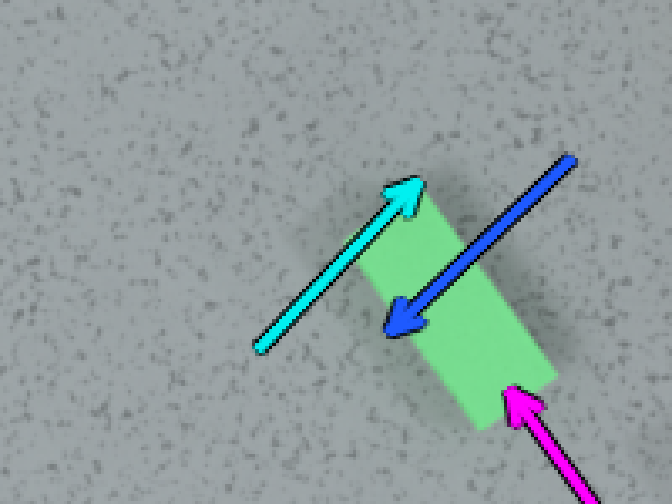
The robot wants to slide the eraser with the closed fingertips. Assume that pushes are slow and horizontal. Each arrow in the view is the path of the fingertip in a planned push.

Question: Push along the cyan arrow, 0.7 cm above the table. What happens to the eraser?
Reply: It slides, and turns clockwise by about 50° (seen from above).
